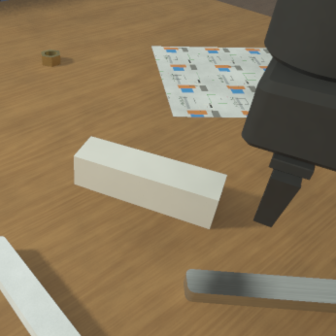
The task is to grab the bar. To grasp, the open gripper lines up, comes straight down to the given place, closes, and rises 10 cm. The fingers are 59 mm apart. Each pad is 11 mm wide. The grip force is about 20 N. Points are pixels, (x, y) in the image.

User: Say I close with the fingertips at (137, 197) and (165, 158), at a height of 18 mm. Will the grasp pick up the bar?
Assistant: Yes.
